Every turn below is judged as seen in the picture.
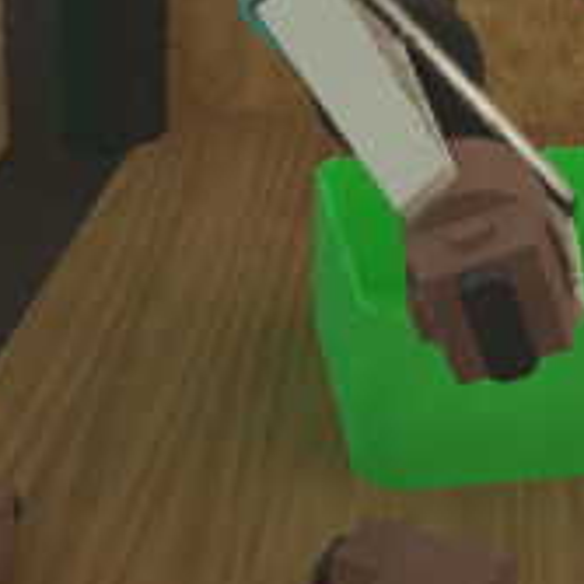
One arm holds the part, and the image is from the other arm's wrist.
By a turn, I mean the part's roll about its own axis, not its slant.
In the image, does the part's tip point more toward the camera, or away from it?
toward
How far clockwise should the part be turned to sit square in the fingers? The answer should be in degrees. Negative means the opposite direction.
-23
